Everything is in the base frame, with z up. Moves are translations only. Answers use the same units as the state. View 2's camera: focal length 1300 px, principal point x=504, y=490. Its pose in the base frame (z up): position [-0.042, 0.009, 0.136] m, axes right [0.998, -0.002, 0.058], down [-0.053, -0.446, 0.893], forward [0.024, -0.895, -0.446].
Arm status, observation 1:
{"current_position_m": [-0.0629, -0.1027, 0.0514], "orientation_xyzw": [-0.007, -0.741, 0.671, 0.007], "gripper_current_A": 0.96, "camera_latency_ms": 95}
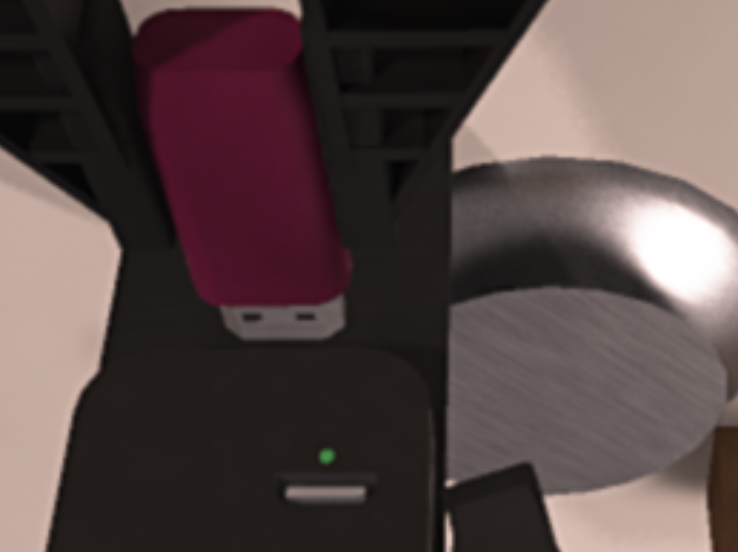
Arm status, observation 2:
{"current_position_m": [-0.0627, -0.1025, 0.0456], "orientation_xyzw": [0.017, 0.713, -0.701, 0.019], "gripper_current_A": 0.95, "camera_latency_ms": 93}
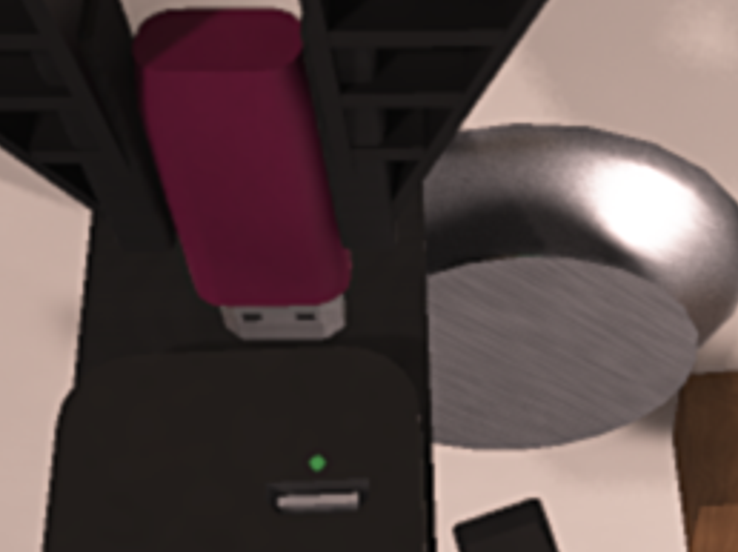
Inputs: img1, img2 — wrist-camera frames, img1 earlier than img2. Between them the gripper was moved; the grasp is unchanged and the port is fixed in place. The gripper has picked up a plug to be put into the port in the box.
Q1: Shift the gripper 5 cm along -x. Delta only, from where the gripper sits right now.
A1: [-0.0500, 0.0000, 0.0000]

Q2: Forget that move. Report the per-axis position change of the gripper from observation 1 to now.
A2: [0.0002, 0.0002, -0.0058]

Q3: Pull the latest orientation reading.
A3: [0.017, 0.713, -0.701, 0.019]
